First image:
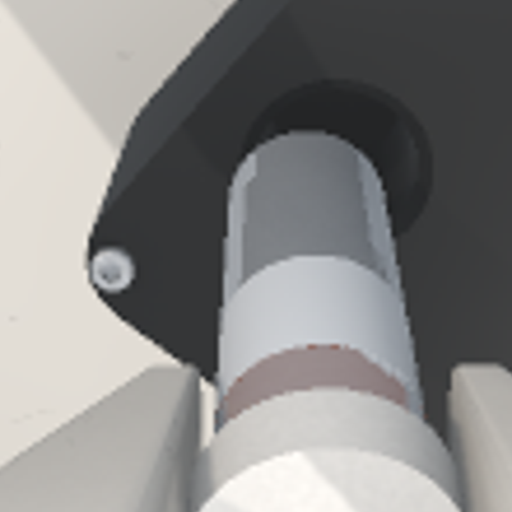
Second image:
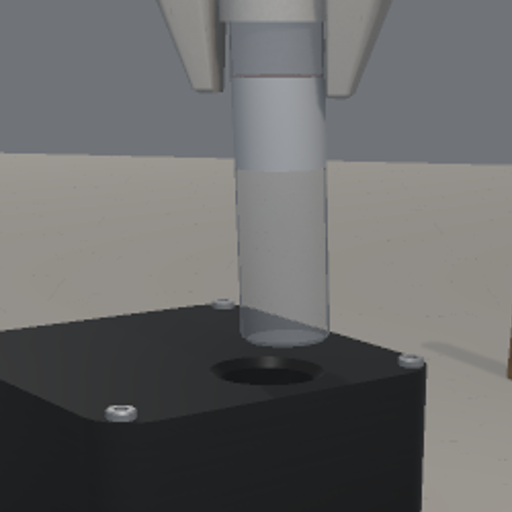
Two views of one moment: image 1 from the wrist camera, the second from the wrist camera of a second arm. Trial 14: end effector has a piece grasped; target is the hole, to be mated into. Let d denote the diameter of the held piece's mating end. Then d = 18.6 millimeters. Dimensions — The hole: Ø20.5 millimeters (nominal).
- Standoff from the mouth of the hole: 7 mm
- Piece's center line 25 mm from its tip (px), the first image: [311, 293]
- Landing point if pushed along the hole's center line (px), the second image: [285, 370]

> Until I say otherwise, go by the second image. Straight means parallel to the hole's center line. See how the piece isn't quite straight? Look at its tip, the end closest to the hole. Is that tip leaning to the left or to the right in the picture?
Right

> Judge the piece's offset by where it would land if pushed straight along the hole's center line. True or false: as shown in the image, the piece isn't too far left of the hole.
True

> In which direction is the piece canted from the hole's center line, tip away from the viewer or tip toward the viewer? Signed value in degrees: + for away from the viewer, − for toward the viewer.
-1

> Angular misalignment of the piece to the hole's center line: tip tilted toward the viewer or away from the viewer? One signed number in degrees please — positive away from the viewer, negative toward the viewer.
-1
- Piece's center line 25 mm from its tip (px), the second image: [282, 218]
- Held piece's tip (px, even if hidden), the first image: [306, 200]
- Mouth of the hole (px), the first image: [336, 171]
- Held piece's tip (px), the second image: [285, 338]
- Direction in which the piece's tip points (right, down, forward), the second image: [0.00, 0.95, 0.32]
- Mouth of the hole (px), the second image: [267, 370]
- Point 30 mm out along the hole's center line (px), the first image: [338, 275]
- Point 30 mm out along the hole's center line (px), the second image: [267, 228]
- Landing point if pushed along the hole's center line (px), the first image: [306, 179]
